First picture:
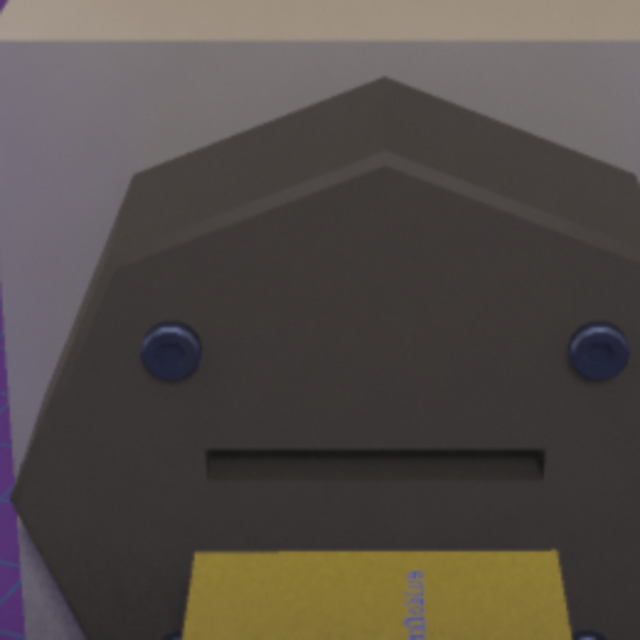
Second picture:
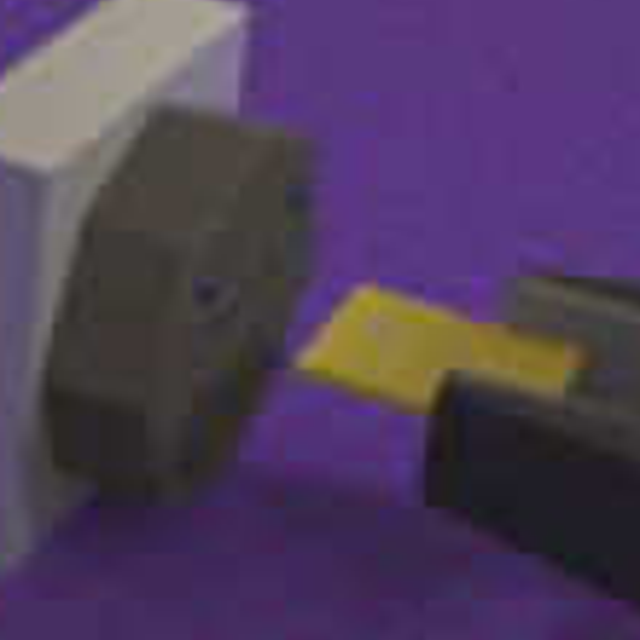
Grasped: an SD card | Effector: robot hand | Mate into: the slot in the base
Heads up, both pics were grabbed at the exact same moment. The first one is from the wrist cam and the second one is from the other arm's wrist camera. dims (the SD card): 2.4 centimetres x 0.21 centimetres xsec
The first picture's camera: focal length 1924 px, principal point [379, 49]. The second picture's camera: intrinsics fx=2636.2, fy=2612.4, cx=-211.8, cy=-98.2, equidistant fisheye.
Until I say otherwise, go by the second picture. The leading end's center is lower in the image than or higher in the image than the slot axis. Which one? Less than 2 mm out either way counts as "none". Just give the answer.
none
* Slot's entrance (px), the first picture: [375, 465]
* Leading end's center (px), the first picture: [376, 563]
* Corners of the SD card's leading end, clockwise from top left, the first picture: [195, 550], [556, 549], [555, 576], [196, 577]
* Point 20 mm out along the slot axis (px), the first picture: [374, 633]
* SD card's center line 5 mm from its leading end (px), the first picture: [376, 608]
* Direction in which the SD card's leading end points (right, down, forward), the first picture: [-0.01, -0.32, 0.95]
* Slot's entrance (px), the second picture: [241, 301]
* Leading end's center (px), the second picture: [327, 329]
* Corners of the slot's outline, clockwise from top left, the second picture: [279, 255], [276, 272], [202, 350], [204, 332]
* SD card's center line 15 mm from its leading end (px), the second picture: [433, 362]
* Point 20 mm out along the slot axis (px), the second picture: [381, 345]
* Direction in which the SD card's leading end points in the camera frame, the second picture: [-0.85, -0.23, 0.48]
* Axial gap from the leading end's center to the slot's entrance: 12.2 mm
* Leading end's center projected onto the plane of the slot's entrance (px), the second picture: [242, 302]
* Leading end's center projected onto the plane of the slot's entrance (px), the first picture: [376, 466]
